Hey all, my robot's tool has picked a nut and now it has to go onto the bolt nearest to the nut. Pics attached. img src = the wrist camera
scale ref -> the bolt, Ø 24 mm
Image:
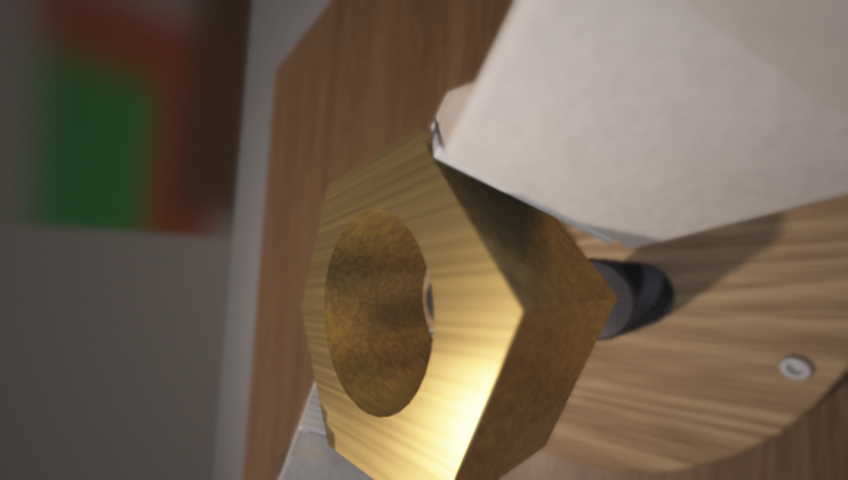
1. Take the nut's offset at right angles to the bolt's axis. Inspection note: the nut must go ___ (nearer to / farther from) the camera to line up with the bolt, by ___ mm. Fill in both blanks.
Farther from, 3 mm
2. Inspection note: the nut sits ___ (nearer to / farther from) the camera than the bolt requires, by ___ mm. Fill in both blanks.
Nearer to, 3 mm
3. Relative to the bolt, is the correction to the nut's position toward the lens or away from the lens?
Away from the lens
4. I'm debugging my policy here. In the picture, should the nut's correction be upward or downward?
Downward
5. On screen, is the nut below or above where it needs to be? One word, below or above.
above
